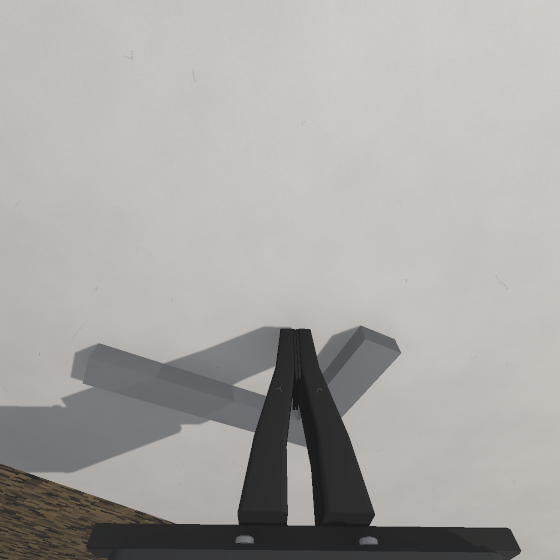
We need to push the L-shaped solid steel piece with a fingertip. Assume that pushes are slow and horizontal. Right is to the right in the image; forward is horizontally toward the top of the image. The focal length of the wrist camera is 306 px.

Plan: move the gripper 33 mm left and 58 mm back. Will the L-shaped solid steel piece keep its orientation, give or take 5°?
Yes

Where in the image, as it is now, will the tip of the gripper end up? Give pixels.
(236, 417)

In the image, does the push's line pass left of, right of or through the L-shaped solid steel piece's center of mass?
Through it
